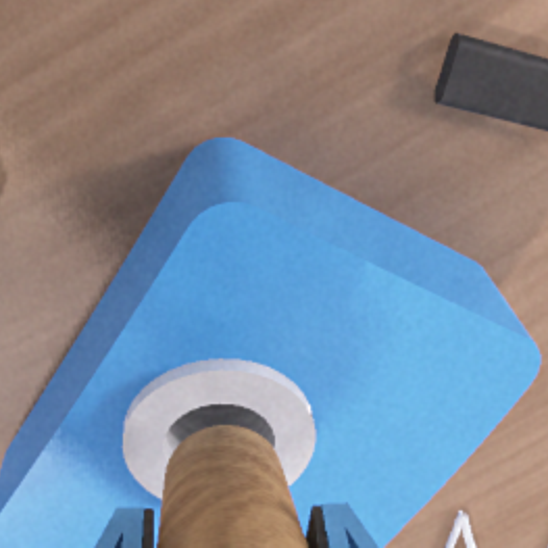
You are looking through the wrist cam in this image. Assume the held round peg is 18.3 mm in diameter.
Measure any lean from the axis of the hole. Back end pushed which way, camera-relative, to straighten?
Away from the camera.

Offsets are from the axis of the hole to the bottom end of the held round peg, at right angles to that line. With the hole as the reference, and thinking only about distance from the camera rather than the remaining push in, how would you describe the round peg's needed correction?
Further from the camera
